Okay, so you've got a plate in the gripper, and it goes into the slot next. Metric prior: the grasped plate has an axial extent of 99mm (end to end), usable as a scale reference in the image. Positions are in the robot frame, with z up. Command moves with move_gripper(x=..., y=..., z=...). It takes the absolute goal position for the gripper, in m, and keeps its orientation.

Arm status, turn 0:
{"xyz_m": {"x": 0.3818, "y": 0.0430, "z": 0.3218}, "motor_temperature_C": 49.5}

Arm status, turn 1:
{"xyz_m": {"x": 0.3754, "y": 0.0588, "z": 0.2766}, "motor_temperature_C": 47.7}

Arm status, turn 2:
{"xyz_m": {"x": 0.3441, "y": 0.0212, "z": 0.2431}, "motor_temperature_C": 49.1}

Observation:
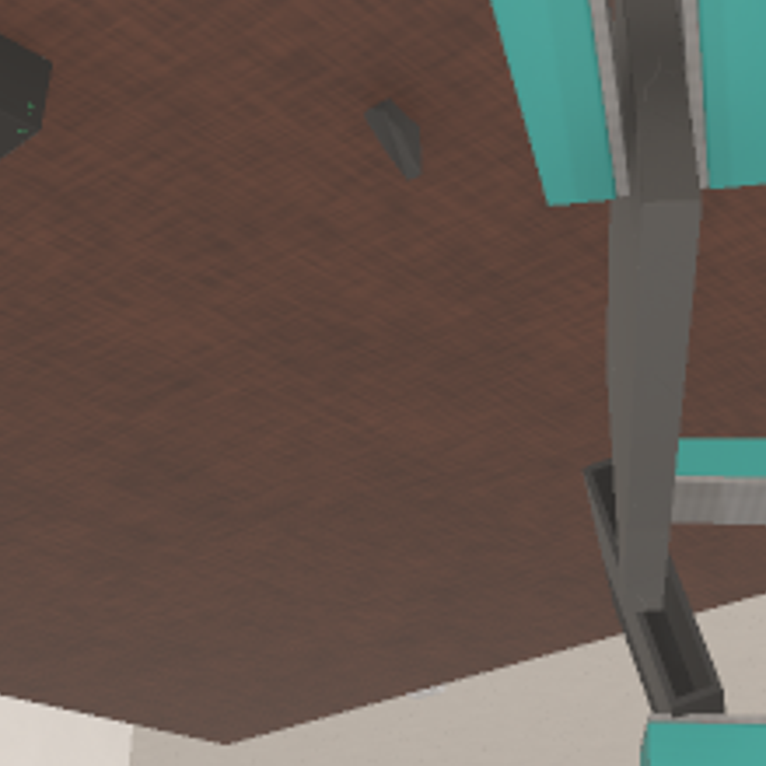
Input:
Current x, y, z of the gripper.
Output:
{"x": 0.3441, "y": 0.0212, "z": 0.2431}
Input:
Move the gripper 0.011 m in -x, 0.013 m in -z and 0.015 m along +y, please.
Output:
move_gripper(x=0.3331, y=0.0362, z=0.2301)
